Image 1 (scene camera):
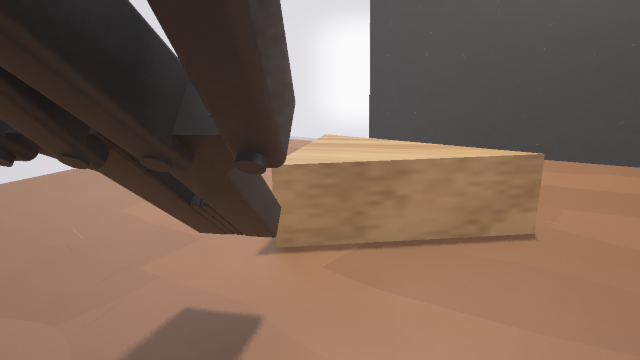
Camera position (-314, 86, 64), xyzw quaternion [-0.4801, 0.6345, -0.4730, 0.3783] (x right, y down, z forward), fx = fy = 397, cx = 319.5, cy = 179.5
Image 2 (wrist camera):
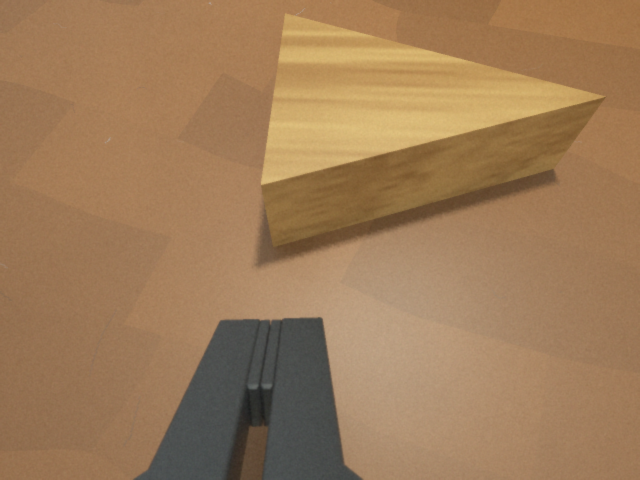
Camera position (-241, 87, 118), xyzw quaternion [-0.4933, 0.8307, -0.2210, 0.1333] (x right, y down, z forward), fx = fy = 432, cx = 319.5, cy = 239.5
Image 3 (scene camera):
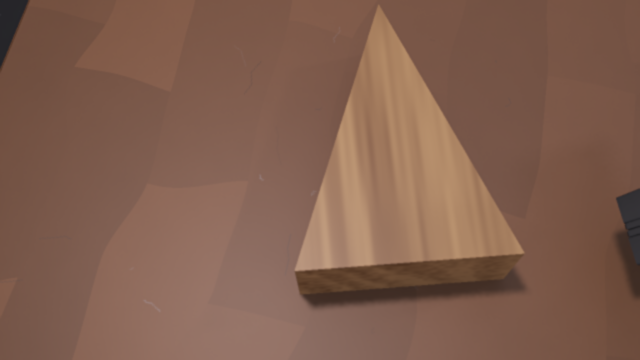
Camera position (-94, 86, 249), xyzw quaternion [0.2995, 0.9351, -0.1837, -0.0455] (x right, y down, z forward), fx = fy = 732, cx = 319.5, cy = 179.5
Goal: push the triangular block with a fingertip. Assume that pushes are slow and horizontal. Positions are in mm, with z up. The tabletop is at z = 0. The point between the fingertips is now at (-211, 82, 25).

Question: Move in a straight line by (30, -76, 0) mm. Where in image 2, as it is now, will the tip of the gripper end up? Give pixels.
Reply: (465, 125)

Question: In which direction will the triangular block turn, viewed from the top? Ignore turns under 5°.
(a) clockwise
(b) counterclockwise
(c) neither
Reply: b

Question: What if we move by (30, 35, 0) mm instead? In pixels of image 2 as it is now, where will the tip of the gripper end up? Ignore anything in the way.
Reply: (77, 295)

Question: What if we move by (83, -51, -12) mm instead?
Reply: (305, 79)
